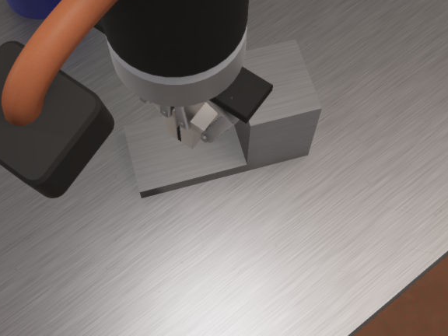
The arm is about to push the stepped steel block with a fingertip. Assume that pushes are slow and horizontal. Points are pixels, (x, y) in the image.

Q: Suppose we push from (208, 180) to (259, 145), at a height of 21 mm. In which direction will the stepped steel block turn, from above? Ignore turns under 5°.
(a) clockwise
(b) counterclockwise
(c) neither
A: b
